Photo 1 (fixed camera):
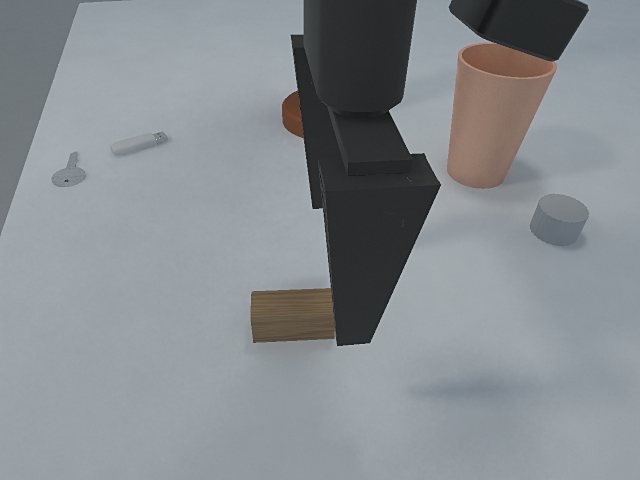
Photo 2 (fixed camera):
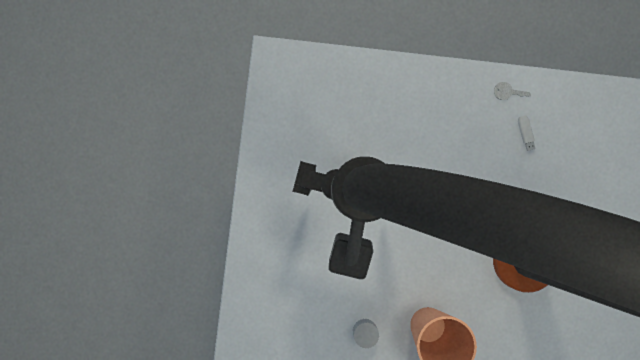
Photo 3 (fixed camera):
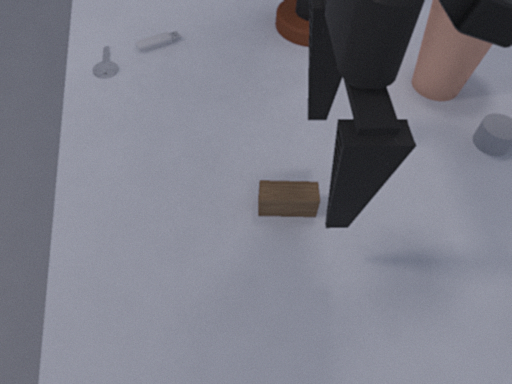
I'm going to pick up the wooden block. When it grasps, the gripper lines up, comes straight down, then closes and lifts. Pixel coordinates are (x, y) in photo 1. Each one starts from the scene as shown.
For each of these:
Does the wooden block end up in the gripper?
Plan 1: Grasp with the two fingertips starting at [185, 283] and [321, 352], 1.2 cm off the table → No
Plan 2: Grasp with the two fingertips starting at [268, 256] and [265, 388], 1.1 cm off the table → Yes
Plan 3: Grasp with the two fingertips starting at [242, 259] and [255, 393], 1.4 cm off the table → Yes
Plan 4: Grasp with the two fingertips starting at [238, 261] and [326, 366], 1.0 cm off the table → Yes
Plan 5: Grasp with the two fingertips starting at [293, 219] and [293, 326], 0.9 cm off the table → No
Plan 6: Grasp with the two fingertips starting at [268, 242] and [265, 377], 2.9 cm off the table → No
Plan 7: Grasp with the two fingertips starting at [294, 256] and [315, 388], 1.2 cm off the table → Yes
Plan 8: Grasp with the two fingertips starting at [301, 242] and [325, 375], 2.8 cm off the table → No
